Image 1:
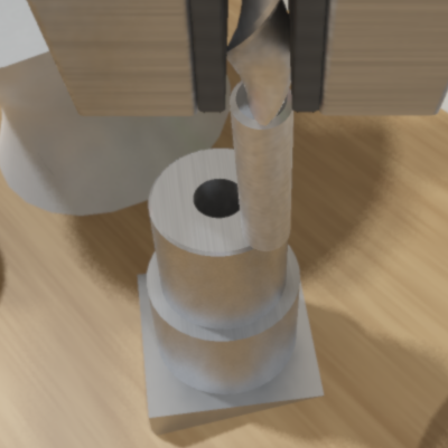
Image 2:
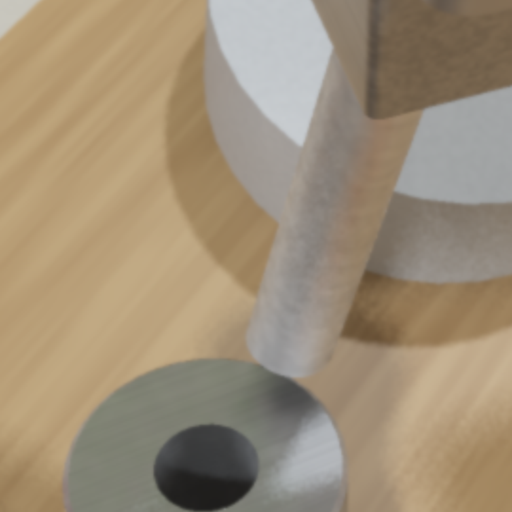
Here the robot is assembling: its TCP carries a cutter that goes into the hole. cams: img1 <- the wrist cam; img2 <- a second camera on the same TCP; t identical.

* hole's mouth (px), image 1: (219, 198)
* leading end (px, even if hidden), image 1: (266, 231)
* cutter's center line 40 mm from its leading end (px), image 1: (259, 27)
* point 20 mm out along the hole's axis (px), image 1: (212, 80)
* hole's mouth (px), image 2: (206, 467)
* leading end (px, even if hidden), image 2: (287, 348)
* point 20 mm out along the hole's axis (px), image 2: (181, 266)
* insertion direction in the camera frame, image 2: [-0.06, 0.63, 0.77]
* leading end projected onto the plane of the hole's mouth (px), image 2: (288, 368)
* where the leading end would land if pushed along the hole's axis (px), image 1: (266, 242)

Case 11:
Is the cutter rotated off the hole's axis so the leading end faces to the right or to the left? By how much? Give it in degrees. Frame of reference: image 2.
left, 13.9°

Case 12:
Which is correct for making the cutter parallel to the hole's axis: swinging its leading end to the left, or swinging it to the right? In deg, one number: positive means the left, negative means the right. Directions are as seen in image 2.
-13.9

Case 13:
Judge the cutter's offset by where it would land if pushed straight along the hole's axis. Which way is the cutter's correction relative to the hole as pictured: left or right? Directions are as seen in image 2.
Left

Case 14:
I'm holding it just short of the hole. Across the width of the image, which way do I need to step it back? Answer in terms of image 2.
To the left.

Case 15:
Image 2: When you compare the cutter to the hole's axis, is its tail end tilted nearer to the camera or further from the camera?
further

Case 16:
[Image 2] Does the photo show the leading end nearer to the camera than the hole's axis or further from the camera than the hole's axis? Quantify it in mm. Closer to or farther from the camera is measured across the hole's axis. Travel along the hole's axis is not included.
further, 7.4 mm

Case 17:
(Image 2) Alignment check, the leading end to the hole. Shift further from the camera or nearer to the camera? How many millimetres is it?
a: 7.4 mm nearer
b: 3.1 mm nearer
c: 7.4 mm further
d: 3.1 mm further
a

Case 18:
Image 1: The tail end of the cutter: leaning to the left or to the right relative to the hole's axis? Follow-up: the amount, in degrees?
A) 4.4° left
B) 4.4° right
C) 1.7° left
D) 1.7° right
C
